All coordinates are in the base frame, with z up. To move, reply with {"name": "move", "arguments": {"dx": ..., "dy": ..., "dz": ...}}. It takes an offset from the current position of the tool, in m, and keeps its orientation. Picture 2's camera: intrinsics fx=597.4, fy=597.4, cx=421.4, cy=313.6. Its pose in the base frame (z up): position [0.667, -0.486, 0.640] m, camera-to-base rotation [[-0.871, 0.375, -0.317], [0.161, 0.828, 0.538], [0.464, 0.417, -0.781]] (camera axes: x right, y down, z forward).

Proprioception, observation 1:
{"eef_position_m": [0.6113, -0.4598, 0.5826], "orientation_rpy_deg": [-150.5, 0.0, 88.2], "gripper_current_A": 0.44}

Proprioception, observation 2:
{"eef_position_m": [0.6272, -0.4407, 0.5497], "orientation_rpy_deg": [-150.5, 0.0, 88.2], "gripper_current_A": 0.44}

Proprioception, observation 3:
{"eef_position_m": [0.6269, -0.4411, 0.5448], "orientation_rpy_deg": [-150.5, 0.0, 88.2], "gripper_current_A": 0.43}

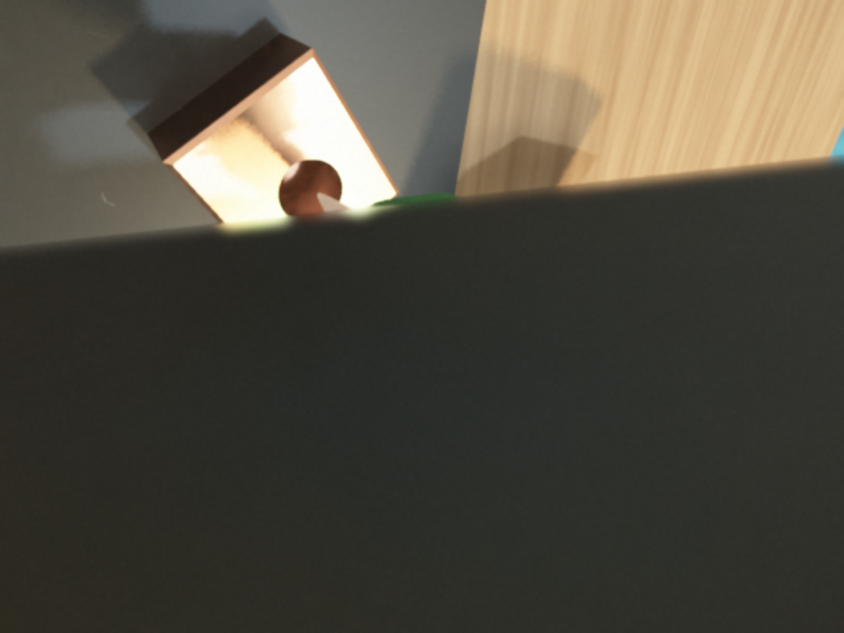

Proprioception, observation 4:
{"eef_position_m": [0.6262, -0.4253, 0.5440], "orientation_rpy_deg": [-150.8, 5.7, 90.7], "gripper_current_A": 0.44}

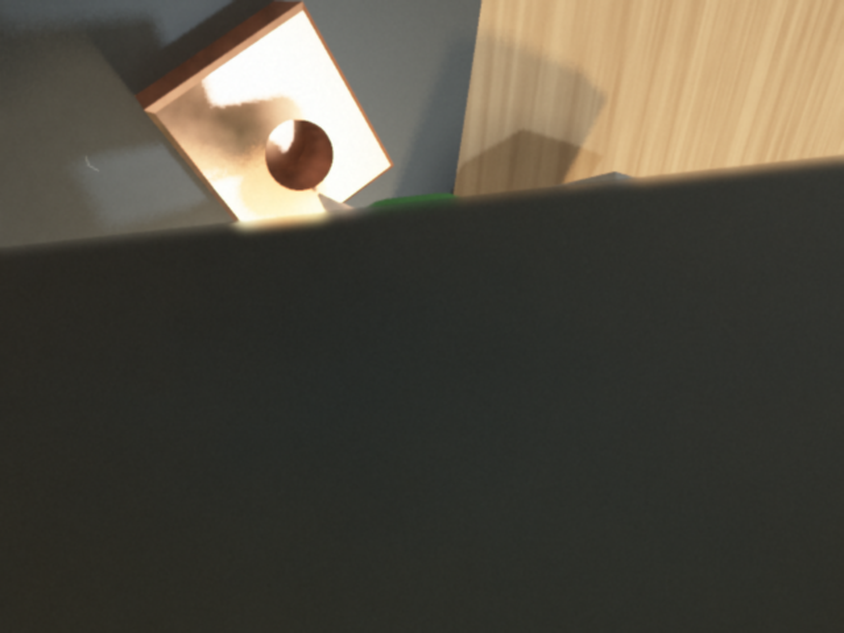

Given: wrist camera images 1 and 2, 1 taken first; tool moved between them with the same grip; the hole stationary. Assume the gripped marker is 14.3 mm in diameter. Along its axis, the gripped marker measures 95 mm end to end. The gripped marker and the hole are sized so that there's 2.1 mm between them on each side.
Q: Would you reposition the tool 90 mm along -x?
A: {"name": "move", "arguments": {"dx": -0.0900, "dy": 0.0000, "dz": 0.0000}}
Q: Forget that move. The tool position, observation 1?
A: [0.6113, -0.4598, 0.5826]
